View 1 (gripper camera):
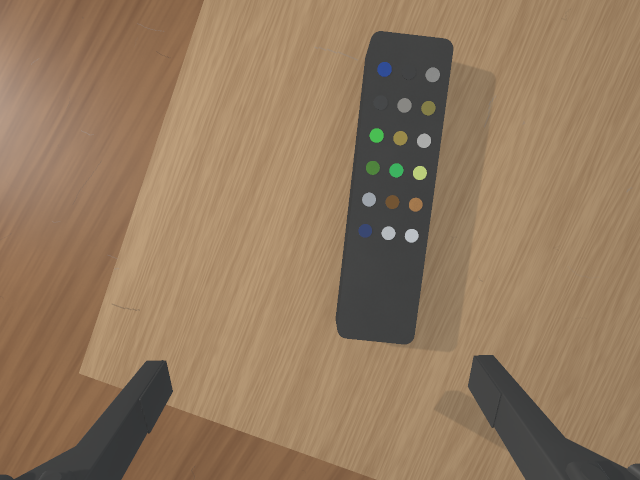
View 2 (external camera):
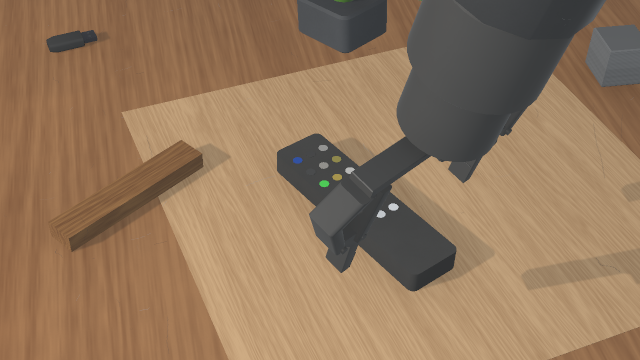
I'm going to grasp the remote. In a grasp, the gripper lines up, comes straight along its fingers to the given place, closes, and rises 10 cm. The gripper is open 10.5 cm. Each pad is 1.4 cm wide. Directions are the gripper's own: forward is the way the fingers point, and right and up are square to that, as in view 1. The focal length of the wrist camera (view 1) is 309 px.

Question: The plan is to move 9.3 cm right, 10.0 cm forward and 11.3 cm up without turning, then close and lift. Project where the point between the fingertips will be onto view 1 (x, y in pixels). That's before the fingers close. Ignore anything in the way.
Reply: (490, 61)

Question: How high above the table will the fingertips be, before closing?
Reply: 0.4 cm

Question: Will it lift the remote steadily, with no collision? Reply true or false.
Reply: false
